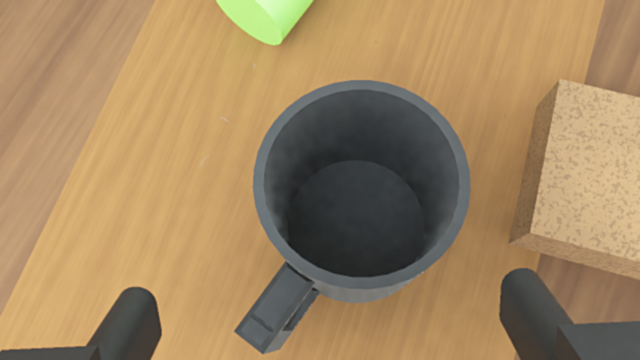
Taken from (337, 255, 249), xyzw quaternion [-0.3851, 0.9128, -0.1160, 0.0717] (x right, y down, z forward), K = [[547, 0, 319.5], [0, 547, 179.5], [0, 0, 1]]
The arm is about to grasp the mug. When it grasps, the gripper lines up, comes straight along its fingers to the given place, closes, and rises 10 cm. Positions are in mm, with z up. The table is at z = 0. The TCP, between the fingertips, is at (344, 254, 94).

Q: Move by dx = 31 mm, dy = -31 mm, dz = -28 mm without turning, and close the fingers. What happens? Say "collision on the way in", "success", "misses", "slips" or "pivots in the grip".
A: success
